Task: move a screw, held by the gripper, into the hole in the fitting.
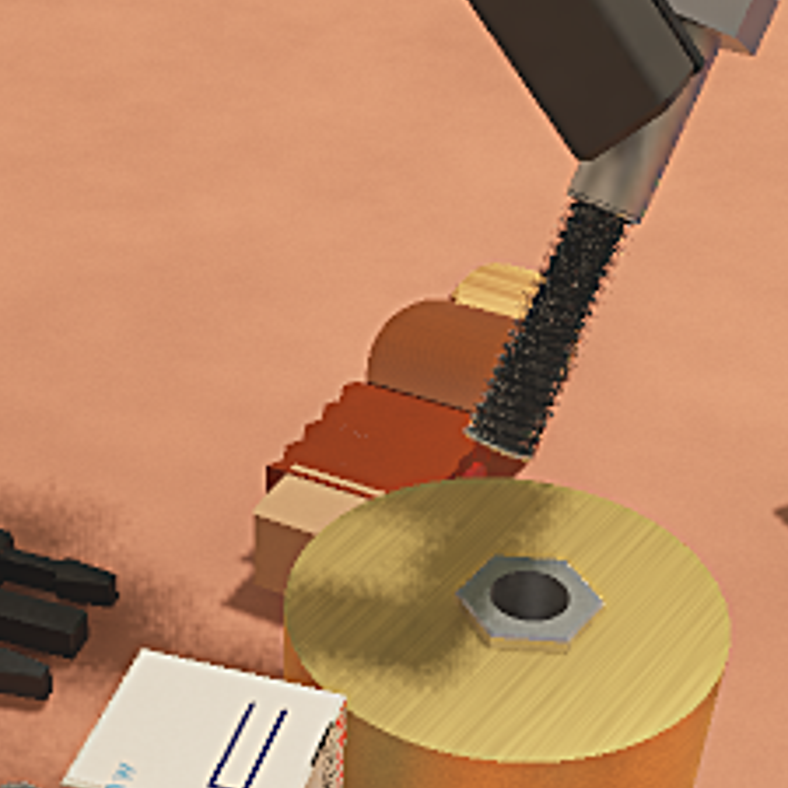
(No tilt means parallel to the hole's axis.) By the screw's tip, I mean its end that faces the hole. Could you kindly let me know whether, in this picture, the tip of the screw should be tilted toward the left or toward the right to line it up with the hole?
The tip should be tilted toward the right.

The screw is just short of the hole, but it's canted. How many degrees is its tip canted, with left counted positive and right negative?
+17°

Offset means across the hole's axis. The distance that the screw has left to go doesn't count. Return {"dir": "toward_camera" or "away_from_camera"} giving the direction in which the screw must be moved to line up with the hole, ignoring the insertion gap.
{"dir": "away_from_camera"}

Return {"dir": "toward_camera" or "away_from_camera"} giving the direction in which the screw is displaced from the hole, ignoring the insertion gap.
{"dir": "toward_camera"}

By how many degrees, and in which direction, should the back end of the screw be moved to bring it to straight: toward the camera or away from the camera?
27°, toward the camera
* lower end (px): (498, 446)
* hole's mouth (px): (529, 595)
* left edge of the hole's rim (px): (489, 591)
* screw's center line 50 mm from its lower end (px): (676, 42)
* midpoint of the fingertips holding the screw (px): (685, 66)
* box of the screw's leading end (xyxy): [462, 431, 533, 462]
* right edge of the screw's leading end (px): (533, 461)
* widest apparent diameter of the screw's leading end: 76 px
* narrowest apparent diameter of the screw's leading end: 9 px
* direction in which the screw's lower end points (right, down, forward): [-0.35, 0.87, 0.35]
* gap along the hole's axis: 24.9 mm
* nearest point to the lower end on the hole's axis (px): (551, 442)
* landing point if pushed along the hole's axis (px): (480, 599)
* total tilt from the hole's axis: 32°
